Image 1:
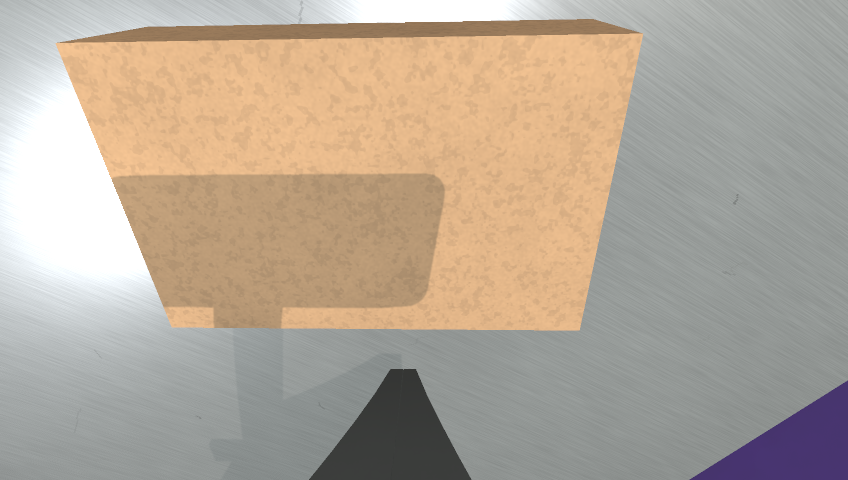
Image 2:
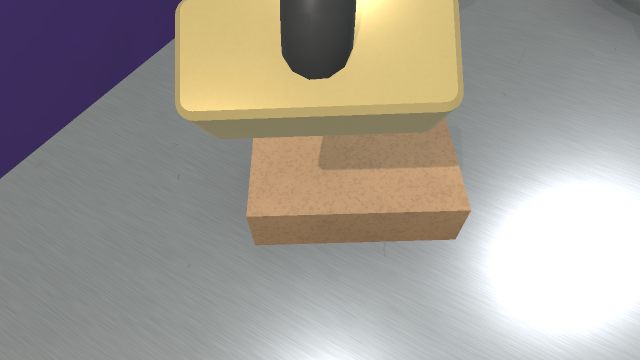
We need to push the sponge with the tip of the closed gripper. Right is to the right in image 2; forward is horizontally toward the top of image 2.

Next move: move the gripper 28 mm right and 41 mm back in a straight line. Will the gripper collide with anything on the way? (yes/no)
yes
